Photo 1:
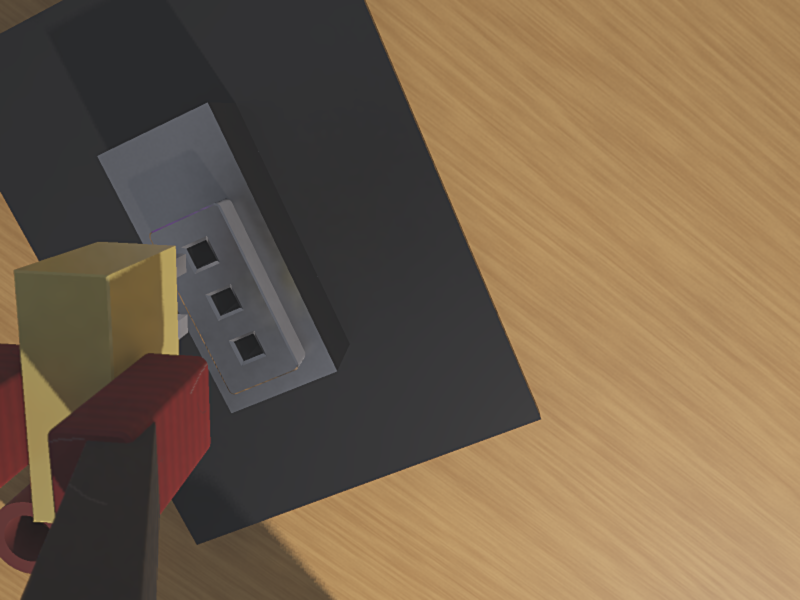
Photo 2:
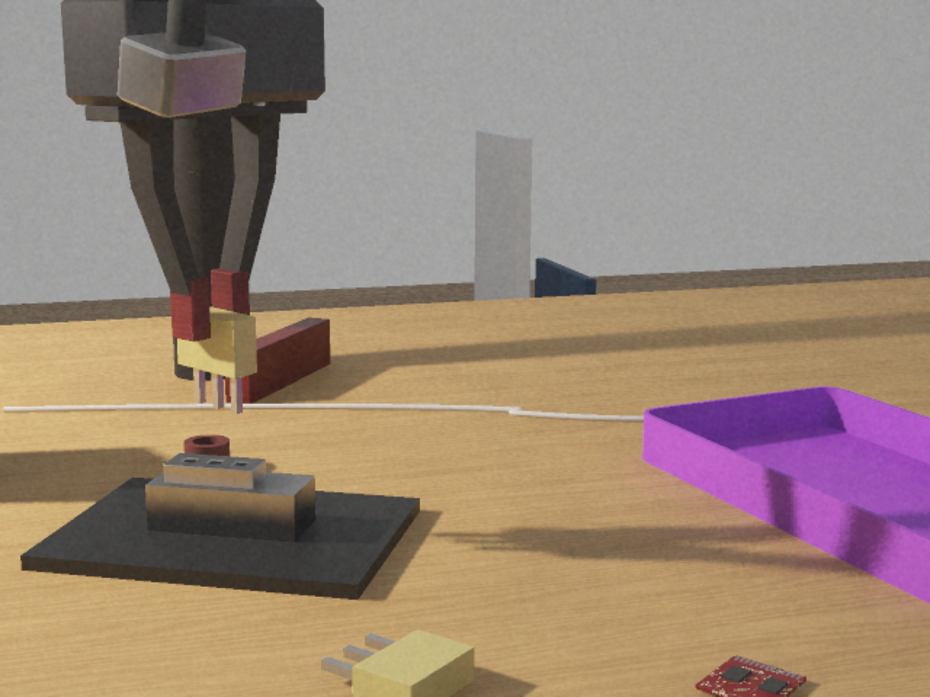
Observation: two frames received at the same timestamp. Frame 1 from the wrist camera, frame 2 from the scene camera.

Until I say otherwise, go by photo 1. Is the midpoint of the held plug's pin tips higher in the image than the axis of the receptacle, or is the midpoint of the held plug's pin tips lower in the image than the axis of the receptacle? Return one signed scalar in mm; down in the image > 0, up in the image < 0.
-2.6
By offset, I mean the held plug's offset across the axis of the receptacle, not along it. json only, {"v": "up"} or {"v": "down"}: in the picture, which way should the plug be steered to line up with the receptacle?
{"v": "down"}
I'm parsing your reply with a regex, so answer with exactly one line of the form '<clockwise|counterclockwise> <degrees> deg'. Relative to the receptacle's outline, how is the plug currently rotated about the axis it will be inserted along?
clockwise 26 deg
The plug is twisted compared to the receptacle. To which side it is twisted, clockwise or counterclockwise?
Clockwise
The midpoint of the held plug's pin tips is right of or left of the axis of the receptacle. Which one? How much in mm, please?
left, 0.9 mm
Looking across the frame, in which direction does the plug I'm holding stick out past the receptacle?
To the left.
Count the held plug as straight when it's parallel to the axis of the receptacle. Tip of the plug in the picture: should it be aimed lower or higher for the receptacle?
higher
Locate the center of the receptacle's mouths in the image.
(224, 302)
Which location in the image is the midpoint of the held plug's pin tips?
(178, 323)
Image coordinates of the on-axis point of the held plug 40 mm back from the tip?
(81, 395)
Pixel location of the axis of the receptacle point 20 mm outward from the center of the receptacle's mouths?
(194, 327)
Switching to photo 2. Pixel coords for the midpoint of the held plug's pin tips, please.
(218, 407)
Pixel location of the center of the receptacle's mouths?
(214, 461)
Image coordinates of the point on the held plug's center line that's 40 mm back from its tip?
(215, 320)
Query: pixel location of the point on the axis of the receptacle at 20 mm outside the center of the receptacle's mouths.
(213, 418)
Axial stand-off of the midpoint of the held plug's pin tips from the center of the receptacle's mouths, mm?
25.5 mm
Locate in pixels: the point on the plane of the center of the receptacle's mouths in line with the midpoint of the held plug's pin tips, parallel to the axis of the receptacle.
(220, 462)
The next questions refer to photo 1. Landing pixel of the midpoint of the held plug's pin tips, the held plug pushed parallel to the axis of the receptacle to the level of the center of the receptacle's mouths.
(219, 291)
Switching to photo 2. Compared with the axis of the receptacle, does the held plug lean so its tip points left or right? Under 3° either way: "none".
none
